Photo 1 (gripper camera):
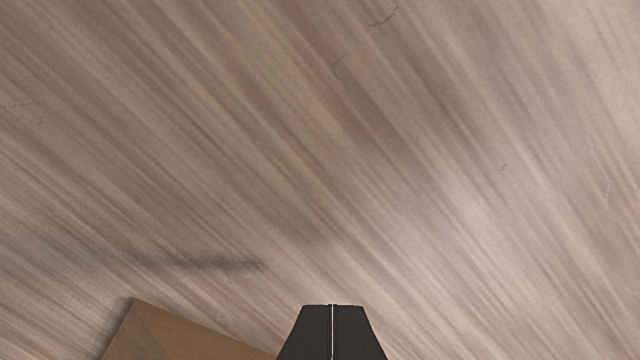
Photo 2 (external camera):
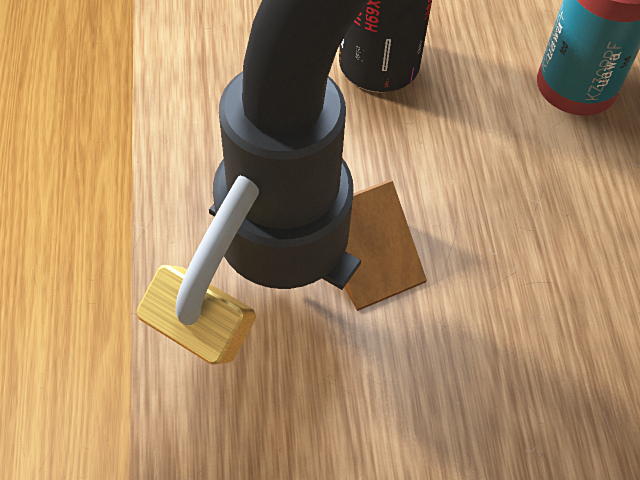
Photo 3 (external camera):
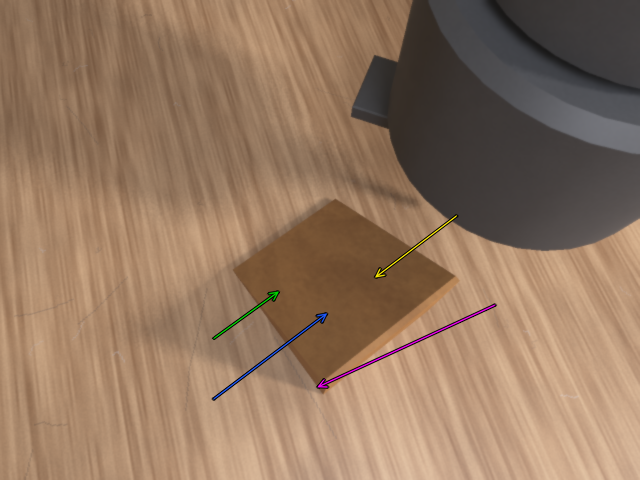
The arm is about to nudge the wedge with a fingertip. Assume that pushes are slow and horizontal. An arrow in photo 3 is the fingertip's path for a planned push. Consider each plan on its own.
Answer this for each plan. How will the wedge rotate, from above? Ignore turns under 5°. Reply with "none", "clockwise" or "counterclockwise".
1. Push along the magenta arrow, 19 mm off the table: clockwise
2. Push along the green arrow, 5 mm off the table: clockwise
